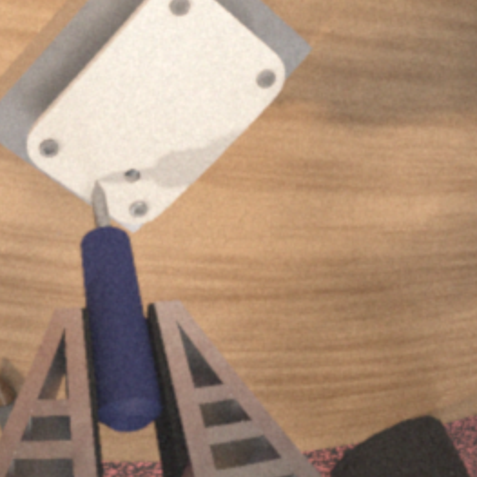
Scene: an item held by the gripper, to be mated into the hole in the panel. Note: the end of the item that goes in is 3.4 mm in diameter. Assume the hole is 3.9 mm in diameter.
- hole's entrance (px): (132, 175)
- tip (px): (96, 180)
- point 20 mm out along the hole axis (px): (144, 227)
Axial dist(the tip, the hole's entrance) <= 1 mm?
yes
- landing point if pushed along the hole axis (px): (96, 180)
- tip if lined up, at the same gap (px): (132, 176)
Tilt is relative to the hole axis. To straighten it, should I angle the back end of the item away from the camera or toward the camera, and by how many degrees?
Toward the camera, 6.8 degrees
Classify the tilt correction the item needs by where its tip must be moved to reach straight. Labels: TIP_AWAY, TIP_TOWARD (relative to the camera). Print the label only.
TIP_AWAY
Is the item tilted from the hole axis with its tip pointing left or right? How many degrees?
right, 0.1°
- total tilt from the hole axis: 6.8°
